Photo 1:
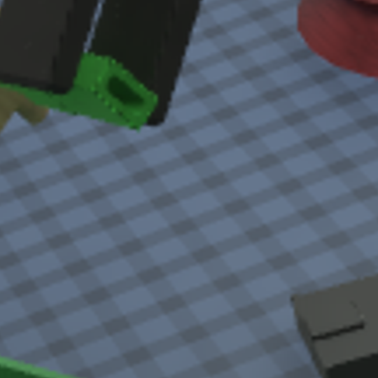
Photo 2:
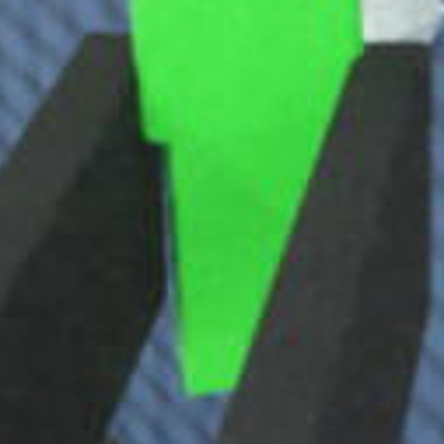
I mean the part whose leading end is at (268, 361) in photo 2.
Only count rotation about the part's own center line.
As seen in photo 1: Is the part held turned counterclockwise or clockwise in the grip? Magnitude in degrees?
18.3° clockwise

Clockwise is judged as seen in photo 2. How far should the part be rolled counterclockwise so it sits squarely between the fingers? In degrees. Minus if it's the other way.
-18.3

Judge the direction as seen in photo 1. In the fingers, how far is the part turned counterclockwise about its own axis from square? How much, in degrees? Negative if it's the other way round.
-18.3
